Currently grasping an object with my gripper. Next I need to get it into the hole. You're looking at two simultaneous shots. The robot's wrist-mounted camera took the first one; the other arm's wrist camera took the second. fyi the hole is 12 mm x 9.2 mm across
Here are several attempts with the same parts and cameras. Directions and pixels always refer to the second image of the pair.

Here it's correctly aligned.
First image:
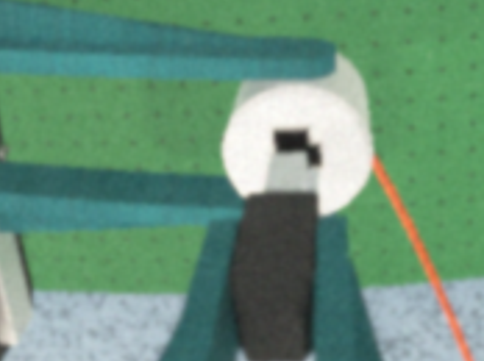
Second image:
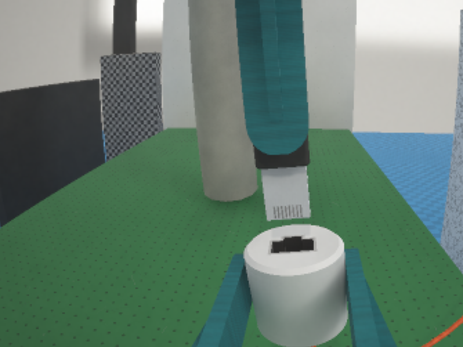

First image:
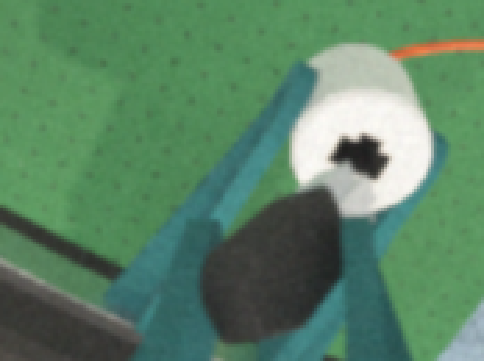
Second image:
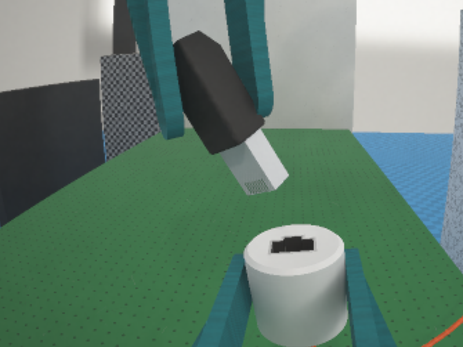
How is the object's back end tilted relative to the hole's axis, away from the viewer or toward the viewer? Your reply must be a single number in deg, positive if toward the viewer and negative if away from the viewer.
2

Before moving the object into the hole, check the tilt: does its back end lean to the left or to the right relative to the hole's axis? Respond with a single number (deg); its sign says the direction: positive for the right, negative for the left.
-25

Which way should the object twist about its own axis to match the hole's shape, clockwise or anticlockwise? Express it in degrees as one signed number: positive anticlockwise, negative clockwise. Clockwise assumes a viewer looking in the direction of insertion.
35

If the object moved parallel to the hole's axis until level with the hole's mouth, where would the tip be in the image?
(275,246)

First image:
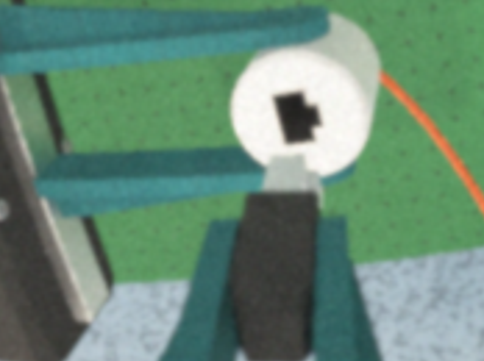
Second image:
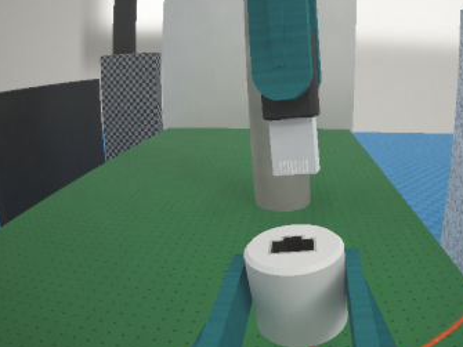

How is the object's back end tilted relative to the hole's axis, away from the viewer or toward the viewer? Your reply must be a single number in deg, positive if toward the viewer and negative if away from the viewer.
-8

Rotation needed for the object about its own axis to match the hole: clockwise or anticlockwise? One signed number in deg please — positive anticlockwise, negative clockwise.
10

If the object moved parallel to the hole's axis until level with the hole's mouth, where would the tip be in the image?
(303,241)
